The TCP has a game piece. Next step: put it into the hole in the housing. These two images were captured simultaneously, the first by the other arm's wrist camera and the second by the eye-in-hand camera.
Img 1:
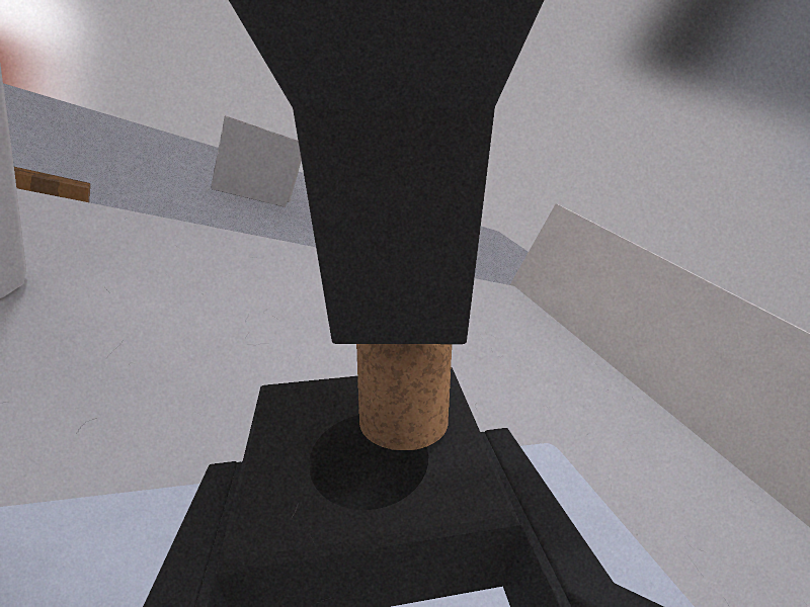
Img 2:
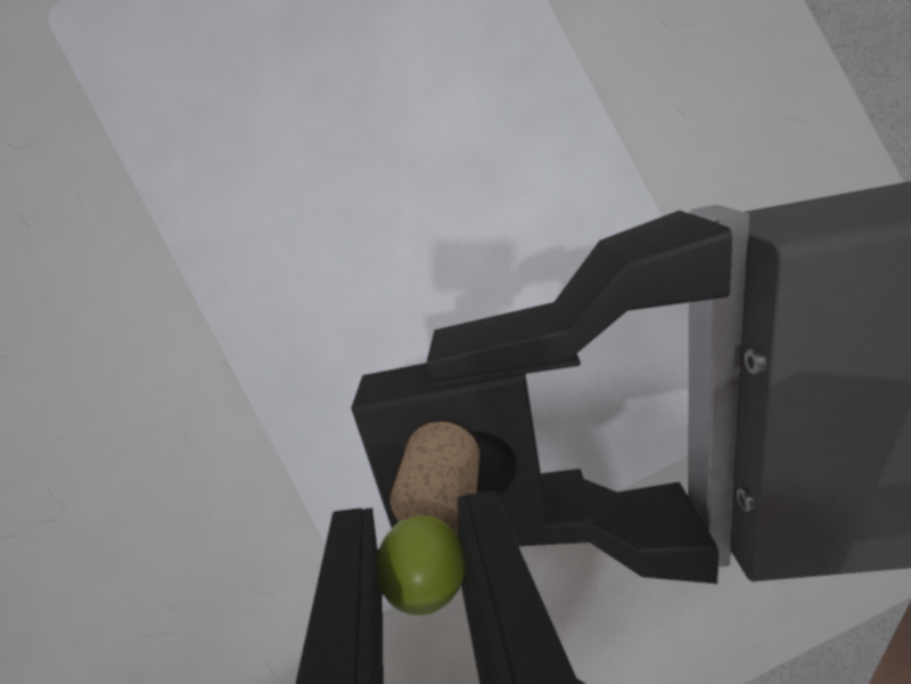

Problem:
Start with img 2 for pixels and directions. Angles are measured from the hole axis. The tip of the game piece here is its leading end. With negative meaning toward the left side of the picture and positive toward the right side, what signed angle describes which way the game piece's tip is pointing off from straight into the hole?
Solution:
+7°
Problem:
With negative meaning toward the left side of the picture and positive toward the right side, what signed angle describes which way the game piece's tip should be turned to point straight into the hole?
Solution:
-7°
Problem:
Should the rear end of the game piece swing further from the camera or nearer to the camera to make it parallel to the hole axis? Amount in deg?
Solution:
further, 1°
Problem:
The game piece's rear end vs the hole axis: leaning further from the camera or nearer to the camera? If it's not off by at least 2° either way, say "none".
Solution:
none
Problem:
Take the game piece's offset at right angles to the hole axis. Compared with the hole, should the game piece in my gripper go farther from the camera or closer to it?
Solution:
It should go farther from the camera.
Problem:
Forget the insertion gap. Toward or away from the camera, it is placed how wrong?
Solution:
Too much toward the camera
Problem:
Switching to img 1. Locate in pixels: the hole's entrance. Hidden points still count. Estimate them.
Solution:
(369, 455)
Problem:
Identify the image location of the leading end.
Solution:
(403, 422)
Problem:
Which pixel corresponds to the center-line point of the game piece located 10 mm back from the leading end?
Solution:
(404, 372)
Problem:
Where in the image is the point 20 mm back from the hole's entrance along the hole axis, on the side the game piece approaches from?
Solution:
(363, 354)
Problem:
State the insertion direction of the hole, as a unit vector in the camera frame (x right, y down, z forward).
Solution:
[0.00, 0.88, 0.47]
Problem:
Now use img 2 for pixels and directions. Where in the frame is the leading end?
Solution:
(443, 451)
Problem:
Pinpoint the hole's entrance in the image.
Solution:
(473, 468)
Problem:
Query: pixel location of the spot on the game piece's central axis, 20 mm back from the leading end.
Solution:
(428, 522)
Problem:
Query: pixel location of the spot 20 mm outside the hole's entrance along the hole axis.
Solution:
(480, 540)
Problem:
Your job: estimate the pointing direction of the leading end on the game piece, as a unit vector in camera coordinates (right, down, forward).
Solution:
[0.10, -0.38, 0.92]
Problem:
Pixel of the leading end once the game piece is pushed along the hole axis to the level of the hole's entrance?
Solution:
(443, 448)
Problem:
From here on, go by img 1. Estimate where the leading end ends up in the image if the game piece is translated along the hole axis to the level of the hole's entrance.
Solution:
(403, 426)
